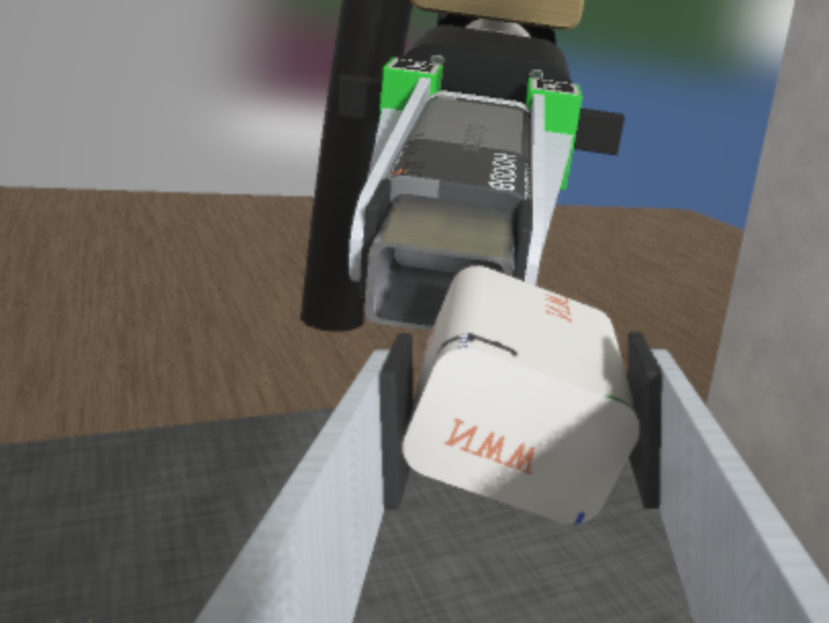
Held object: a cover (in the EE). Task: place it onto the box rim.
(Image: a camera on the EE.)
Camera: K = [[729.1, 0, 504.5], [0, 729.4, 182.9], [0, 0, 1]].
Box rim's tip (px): (437, 291)
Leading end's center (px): (519, 339)
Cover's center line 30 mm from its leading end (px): (520, 436)
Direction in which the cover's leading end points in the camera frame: [0.01, -0.27, 0.96]
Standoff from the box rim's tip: 3.7 mm
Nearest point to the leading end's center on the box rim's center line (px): (435, 301)
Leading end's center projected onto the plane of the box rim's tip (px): (519, 328)
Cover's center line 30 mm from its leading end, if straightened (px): (516, 450)
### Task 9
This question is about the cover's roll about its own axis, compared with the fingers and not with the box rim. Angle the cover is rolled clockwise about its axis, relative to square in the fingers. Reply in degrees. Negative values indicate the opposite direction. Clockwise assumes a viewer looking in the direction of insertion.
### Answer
22.6
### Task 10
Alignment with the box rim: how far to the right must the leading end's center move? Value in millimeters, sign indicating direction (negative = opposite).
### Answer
-16.3
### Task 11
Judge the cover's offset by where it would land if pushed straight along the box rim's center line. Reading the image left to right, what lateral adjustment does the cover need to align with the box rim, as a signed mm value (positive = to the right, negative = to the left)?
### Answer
-16.3 mm
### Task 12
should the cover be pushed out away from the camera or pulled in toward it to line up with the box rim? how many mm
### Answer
pulled in toward the camera, 5.7 mm
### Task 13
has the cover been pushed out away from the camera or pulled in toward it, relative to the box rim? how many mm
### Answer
pushed out away from the camera, 5.7 mm
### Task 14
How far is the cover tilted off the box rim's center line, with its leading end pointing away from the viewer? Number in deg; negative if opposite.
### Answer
4.7
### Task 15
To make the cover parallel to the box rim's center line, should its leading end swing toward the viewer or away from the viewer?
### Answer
Toward
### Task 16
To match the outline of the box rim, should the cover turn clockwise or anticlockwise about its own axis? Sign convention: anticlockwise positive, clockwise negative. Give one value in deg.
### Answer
13.7
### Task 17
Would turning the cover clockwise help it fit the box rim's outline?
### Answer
No.
